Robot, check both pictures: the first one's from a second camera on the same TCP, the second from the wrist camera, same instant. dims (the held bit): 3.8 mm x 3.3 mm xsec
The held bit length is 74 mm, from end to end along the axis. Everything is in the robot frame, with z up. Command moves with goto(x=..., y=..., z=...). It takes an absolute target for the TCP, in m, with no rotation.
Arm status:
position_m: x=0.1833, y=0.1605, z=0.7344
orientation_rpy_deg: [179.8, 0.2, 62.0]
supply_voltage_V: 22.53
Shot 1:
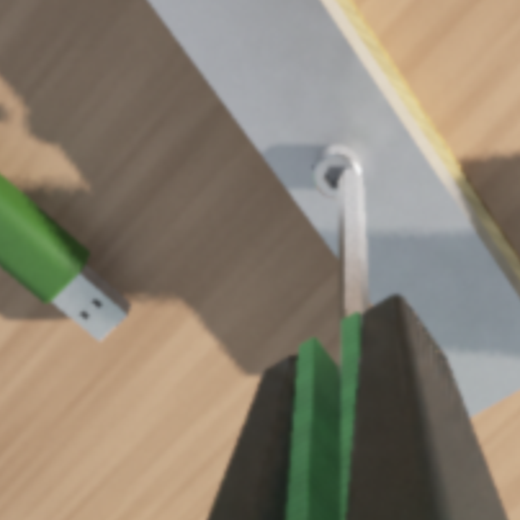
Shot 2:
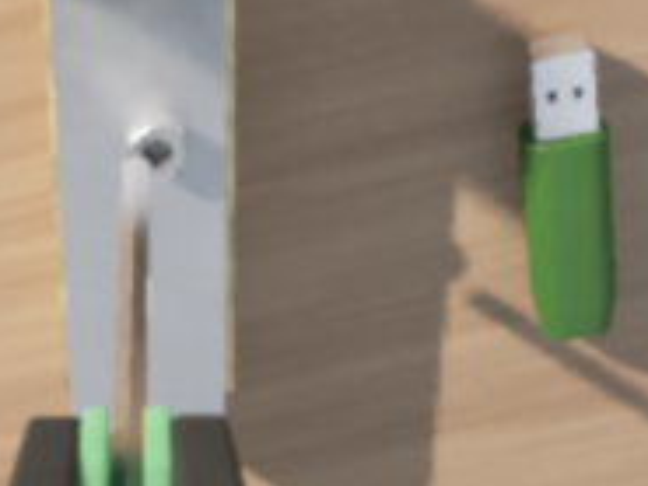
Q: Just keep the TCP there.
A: goto(x=0.1833, y=0.1605, z=0.7344)
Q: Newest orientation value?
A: [179.8, 0.2, 62.0]
